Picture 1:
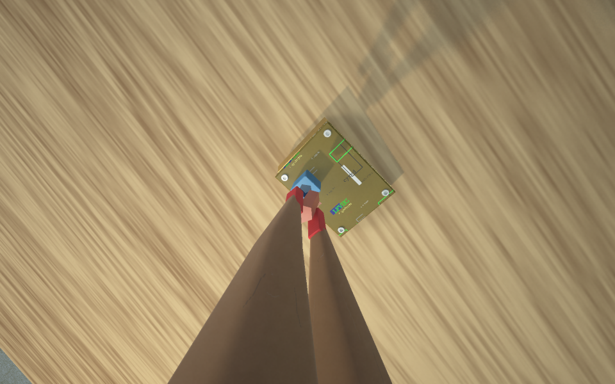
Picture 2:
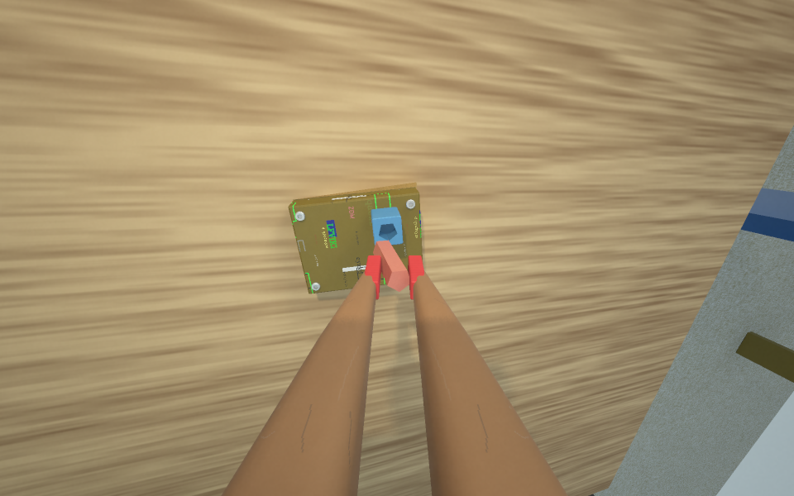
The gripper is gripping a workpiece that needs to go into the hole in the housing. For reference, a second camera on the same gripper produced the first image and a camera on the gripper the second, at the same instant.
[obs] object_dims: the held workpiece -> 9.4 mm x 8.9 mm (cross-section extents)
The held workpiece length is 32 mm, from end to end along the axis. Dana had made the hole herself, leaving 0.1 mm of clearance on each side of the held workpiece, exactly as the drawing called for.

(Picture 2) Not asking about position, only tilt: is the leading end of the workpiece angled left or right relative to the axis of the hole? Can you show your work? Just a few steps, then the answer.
Leading end at (382, 248)
30 mm back along its center line: (398, 277)
If it were straight, that would be at (387, 279)
The difference has a component of 10.4 px right
At about 2.62 px/mm, that's 10.4 / 2.62 = 4.0 mm
Its rear end leans asin(4.0 / 30) = 8° that way, so its leading end points left
Answer: left
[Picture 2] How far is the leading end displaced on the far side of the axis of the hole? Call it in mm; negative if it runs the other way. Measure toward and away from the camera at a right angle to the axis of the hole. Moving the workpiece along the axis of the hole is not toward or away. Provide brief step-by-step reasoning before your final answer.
Picture 2: leading end at (382, 248), hole at (387, 231)
Picture 1: leading end at (312, 197), hole at (305, 190)
Let g be the gap along the axis, d the offset away from picture 2's camera, and s the offset to the right in picture 2
s ≈ -4.1 mm
In picture 2 it looks 7.2 mm out along the axis: 0.34 g + 0.94 d + 0.04 s = 7.2
In picture 1 it looks 2.8 mm out along the axis: 0.33 g - 0.85 d - 0.42 s = 2.8
Solving: g = 12.1 mm, d = 3.4 mm
Answer: 3.4
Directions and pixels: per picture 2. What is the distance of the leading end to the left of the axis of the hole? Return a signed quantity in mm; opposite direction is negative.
4.1
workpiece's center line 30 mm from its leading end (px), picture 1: (304, 212)
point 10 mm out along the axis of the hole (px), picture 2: (389, 238)
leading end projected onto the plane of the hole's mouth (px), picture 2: (381, 239)
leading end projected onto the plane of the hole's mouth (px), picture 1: (313, 190)
